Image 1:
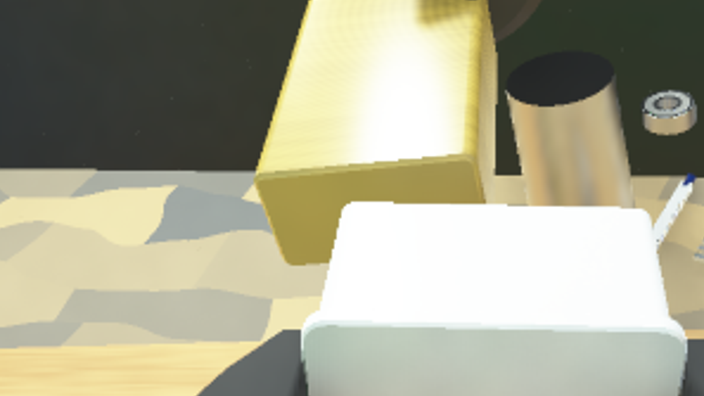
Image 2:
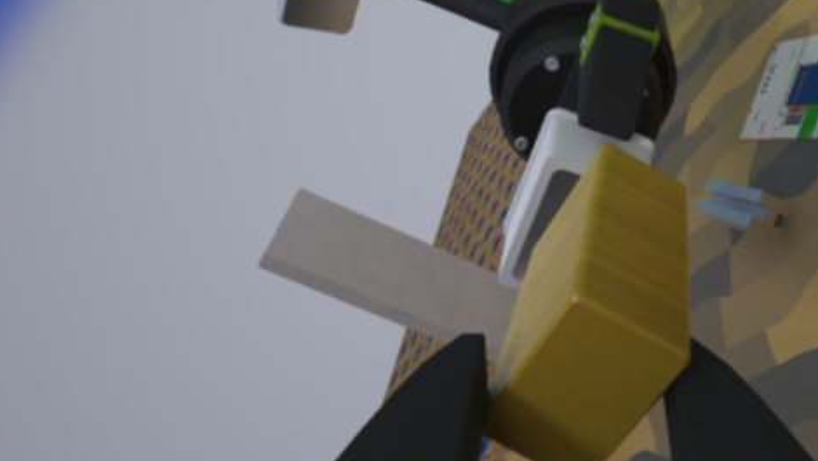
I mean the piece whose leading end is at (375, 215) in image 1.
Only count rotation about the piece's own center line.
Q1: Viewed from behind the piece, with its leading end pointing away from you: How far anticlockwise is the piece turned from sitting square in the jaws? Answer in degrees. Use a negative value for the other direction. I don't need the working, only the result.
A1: -28.8
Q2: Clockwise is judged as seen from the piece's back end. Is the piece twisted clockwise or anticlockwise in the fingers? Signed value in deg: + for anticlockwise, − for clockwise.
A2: -28.8
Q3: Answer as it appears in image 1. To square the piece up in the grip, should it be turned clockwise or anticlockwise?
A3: Clockwise
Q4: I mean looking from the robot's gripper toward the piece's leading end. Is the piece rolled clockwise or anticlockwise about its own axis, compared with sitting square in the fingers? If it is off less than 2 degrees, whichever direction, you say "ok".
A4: Clockwise
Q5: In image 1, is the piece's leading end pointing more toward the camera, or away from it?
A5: Toward
